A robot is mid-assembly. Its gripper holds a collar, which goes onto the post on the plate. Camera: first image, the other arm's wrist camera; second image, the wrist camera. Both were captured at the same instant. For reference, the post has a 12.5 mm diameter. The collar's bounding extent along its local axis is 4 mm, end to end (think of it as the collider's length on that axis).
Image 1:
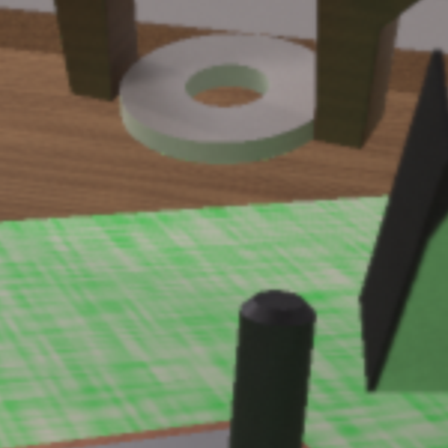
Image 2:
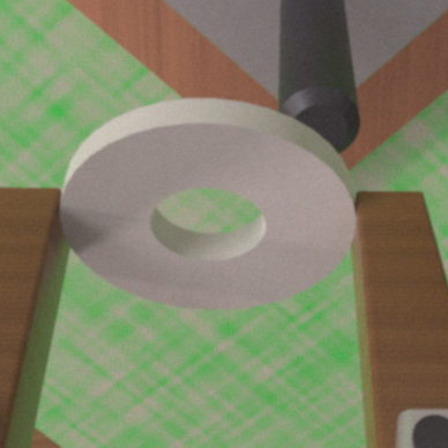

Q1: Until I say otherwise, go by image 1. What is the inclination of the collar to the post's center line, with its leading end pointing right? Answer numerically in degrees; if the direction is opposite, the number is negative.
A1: 4

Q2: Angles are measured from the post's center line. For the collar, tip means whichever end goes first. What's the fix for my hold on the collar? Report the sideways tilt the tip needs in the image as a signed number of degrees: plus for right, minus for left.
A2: -4°

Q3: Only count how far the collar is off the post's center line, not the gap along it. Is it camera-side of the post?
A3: No.

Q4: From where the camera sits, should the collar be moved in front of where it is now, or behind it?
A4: in front

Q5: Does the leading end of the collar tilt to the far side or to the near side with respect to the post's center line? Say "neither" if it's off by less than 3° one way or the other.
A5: far side

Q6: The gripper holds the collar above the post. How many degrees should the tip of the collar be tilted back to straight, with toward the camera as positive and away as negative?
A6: +15°
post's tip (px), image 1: [279, 299]
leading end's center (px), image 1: [227, 107]
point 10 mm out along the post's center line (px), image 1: [284, 242]
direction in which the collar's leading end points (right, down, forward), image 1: [0.07, 0.75, 0.65]
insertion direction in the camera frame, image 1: [-0.04, 0.89, 0.44]
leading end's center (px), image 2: [209, 198]
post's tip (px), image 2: [319, 129]
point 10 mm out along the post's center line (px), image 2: [321, 166]
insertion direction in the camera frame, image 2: [0.04, -0.40, 0.92]
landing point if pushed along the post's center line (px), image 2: [224, 87]
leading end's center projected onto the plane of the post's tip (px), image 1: [215, 269]
